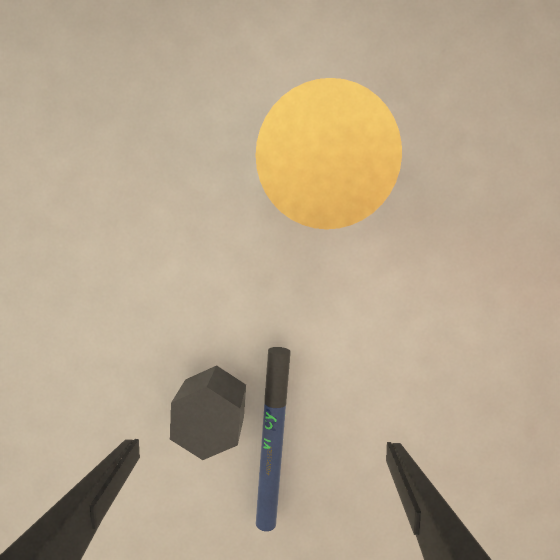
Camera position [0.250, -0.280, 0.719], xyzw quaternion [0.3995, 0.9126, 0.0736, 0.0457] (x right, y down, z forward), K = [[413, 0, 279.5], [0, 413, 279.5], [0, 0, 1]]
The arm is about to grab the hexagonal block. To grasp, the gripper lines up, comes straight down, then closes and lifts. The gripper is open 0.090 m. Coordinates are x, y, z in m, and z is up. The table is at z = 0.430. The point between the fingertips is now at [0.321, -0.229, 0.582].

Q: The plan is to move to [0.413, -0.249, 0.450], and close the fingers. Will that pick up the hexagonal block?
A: No
